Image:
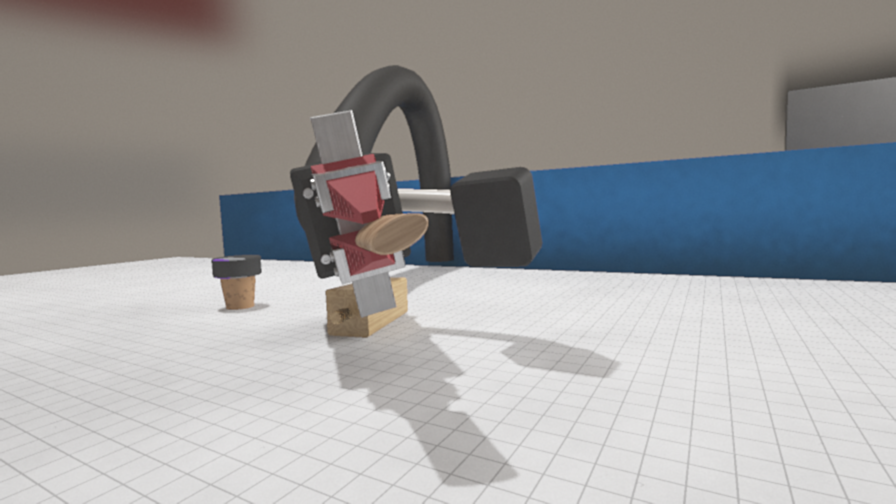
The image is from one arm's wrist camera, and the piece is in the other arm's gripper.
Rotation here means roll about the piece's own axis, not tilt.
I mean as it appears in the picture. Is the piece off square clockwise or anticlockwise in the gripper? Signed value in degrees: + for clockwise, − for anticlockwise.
-15
